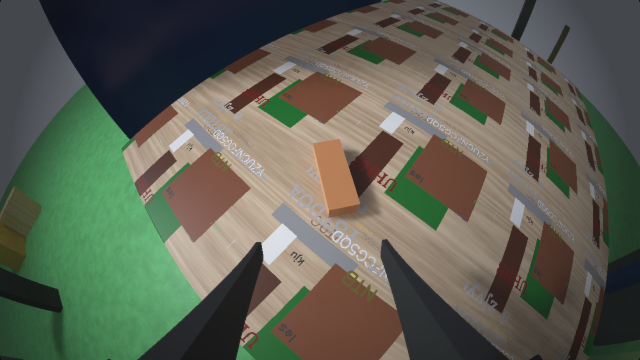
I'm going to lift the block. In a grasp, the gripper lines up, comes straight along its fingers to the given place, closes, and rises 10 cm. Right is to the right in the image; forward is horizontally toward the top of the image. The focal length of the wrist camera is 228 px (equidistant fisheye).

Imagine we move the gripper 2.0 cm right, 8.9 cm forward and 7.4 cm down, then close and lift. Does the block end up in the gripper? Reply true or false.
true

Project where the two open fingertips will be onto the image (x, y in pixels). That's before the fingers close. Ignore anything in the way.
(309, 179) and (375, 178)
